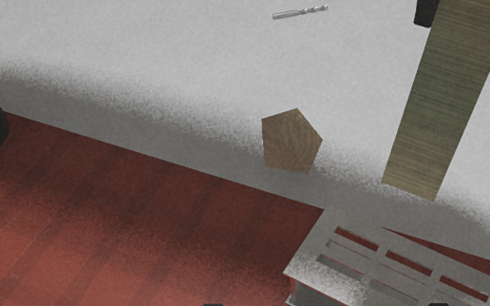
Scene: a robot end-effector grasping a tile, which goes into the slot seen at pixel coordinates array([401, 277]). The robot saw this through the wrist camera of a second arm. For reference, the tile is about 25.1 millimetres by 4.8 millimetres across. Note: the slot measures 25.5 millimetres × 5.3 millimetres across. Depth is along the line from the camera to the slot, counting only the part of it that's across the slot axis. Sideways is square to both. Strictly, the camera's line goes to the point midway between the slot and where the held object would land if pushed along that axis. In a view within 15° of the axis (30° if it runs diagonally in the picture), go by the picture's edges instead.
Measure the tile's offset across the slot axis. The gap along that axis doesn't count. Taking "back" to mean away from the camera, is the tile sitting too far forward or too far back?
too far back

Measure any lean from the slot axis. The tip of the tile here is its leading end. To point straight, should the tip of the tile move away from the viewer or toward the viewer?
away

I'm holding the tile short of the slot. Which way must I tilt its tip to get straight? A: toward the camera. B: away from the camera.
B

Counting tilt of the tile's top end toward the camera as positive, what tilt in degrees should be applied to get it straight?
21°

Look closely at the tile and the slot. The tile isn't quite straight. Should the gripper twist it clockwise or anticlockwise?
clockwise

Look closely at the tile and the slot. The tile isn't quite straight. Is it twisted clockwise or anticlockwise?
anticlockwise

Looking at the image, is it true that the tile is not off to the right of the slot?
Yes

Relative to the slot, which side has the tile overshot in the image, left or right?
Left

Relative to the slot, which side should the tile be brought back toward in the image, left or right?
Right
